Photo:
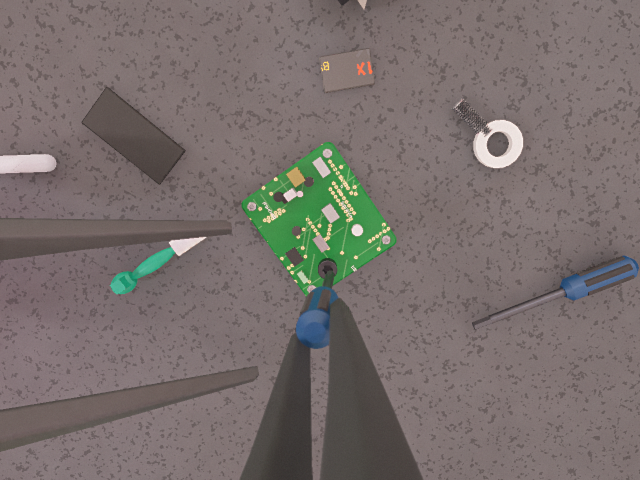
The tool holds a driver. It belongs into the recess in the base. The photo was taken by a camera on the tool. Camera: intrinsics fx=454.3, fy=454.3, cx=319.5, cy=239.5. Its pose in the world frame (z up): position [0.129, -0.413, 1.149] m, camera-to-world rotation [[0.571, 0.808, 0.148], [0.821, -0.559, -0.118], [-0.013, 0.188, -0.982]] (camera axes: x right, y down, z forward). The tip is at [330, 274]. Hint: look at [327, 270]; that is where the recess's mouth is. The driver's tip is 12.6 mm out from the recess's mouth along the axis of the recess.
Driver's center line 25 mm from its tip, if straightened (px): [330, 288]
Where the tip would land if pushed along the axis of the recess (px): [330, 268]
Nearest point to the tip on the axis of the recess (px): [327, 276]
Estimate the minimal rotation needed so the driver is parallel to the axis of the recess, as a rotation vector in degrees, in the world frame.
[-1, 5, 0]
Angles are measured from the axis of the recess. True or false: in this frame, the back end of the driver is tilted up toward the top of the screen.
True
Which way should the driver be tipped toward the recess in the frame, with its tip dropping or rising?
rising
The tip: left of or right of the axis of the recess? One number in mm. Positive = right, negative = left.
1
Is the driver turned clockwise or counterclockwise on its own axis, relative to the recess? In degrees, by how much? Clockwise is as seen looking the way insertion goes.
Can't tell exactly from this view: somewhere between 13° clockwise and 14° counterclockwise. A closer look or another angle would help.
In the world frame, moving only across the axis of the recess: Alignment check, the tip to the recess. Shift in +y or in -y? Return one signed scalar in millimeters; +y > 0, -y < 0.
-2
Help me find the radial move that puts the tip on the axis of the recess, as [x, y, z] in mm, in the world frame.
[0.1, -1.7, 0.0]
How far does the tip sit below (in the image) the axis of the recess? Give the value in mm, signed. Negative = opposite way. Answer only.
-1
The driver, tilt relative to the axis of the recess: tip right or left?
Right
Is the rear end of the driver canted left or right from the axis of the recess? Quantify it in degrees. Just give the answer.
4° left
